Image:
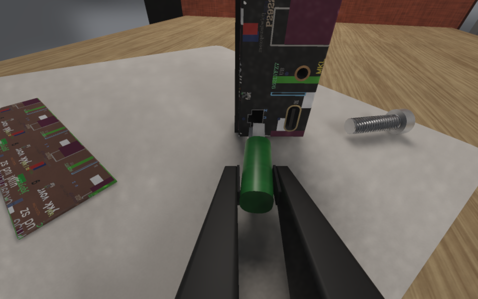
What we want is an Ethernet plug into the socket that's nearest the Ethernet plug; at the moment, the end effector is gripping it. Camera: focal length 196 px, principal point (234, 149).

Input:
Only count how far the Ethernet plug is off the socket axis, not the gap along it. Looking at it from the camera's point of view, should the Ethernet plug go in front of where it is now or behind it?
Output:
front

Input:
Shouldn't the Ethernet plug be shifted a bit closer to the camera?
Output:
Yes

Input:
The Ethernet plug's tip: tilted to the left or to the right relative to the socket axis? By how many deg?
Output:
5.9° right
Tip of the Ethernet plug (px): (258, 131)
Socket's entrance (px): (257, 118)
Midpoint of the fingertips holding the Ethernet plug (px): (255, 171)
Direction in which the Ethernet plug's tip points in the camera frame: [0.11, -0.64, 0.76]
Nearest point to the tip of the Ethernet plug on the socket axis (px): (258, 127)
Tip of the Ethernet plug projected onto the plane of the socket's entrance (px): (256, 122)
